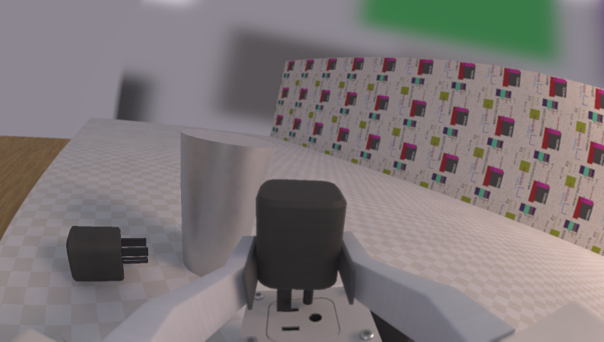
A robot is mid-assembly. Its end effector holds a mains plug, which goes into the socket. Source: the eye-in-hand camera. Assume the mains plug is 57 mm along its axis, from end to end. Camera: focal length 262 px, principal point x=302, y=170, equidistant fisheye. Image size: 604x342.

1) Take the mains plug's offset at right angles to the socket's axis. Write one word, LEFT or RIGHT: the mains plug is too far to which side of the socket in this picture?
LEFT

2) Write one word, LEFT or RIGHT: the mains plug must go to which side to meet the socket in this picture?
RIGHT

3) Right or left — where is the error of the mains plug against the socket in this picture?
Left

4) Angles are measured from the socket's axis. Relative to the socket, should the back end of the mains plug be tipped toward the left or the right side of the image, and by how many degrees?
Toward the left side, 5 degrees

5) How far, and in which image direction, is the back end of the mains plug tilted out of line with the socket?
5° to the right

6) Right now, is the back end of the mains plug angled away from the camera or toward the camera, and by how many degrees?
Toward the camera, 3 degrees

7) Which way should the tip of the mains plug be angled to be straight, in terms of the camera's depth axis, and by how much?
Toward the camera, 3°

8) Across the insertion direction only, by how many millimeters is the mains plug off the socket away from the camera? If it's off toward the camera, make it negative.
+10 mm

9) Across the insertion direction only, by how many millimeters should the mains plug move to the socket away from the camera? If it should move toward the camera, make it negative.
-10 mm

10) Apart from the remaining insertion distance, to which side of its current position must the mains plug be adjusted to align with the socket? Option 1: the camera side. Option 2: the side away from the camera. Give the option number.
1
